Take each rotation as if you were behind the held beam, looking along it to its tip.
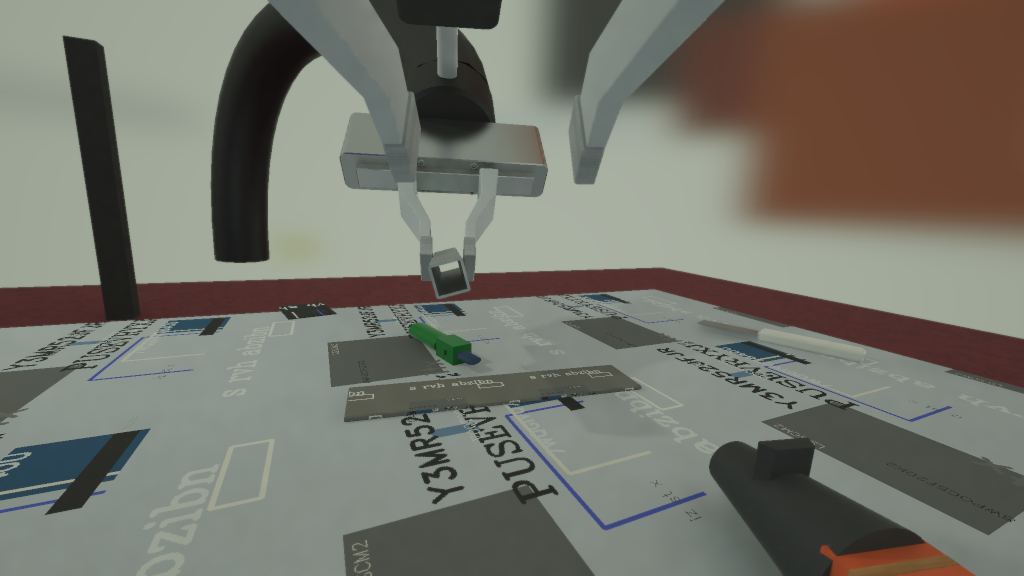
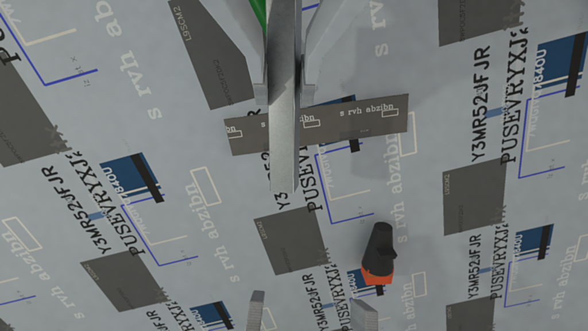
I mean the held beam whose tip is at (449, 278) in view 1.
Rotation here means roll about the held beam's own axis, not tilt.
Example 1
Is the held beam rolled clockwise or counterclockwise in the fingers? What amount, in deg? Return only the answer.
Clockwise, 16 degrees

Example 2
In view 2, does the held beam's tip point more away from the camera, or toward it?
Away
